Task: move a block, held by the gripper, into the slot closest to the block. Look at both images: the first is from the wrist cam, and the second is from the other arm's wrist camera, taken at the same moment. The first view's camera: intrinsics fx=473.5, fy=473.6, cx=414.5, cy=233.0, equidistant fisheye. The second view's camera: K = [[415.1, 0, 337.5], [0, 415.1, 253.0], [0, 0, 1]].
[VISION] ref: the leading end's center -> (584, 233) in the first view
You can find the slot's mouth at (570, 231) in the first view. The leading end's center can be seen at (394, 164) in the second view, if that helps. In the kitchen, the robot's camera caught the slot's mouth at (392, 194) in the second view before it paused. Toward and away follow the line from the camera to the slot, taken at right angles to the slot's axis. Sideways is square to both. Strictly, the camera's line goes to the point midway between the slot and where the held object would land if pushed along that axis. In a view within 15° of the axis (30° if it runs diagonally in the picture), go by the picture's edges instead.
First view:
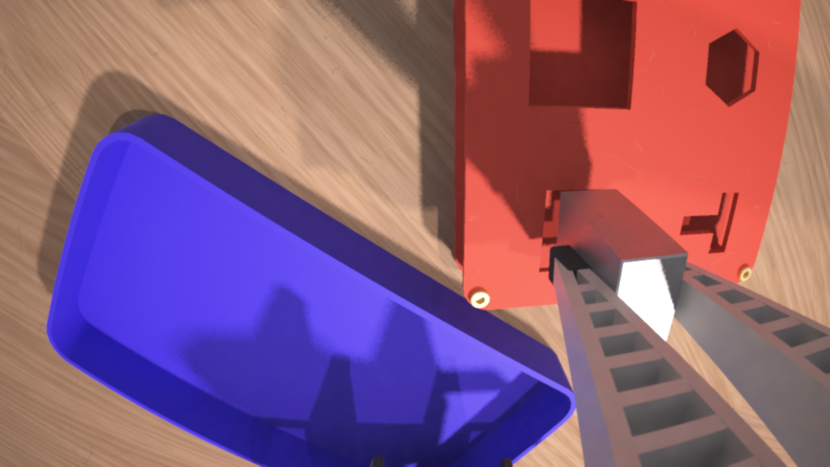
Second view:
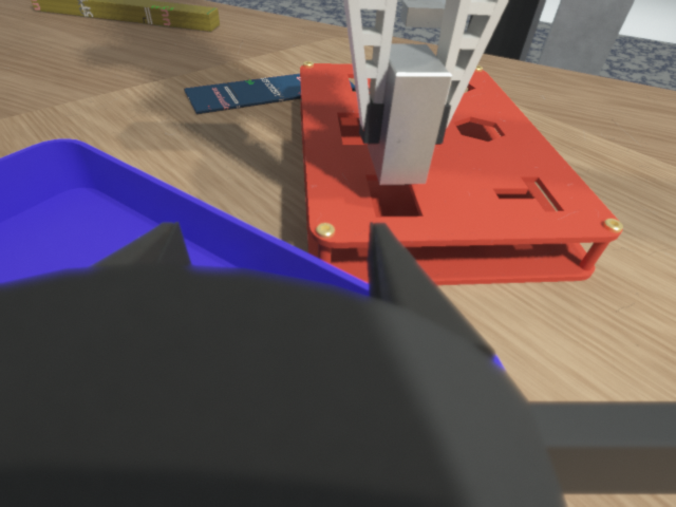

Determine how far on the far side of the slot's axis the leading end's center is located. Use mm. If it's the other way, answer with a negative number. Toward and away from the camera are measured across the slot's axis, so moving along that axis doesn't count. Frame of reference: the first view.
-3.6

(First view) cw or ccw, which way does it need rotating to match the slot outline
cw

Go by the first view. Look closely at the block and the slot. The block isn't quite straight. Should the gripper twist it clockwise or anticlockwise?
clockwise

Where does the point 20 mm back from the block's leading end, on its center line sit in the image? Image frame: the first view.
(610, 265)

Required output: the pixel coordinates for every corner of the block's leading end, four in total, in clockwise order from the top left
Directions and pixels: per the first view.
(561, 192), (613, 189), (603, 269), (554, 274)

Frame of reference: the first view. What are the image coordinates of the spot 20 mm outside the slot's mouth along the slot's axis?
(592, 261)

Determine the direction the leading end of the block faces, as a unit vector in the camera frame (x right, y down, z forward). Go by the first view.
[-0.05, -0.43, 0.90]

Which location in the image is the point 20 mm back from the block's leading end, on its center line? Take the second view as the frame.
(402, 118)

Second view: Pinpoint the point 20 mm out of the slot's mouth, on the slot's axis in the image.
(400, 151)

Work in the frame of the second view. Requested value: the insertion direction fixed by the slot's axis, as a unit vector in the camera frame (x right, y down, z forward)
[-0.05, 0.72, 0.69]

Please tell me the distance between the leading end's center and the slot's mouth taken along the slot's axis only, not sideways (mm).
11.1

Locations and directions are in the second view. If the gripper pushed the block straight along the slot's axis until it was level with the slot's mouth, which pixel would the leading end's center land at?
(390, 187)

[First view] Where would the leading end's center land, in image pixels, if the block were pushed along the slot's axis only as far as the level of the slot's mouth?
(571, 218)
